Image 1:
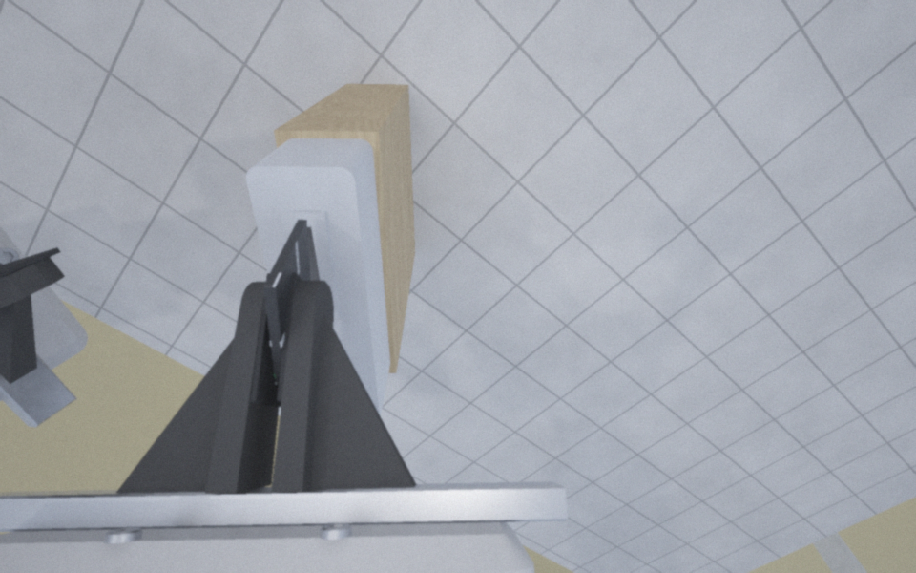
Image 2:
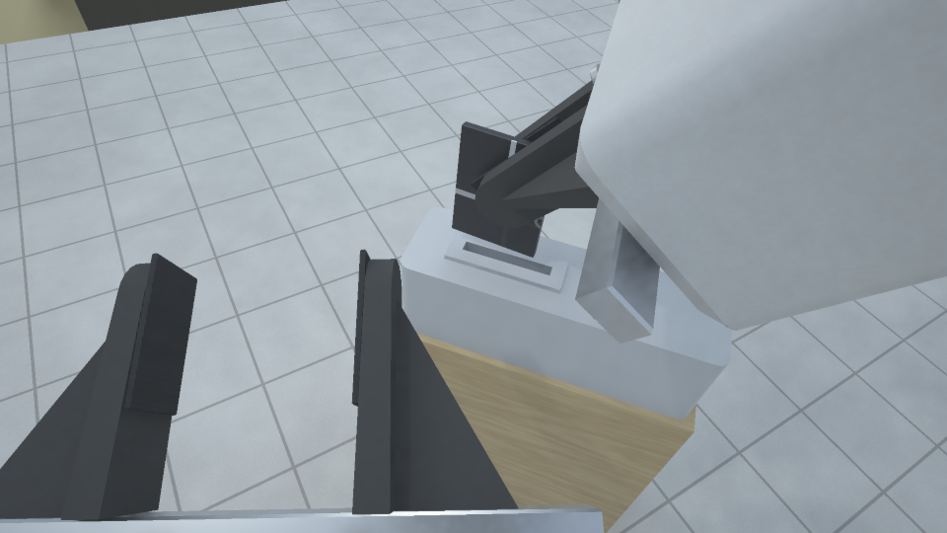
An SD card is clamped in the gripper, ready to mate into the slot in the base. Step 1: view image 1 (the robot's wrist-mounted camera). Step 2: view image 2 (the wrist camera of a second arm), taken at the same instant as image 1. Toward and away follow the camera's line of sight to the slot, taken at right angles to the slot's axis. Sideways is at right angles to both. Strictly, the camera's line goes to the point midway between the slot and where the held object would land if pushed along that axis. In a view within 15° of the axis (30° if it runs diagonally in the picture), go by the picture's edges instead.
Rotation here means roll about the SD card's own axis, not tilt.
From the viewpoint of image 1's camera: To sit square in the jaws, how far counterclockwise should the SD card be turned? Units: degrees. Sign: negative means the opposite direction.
7
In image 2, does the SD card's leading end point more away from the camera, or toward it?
away
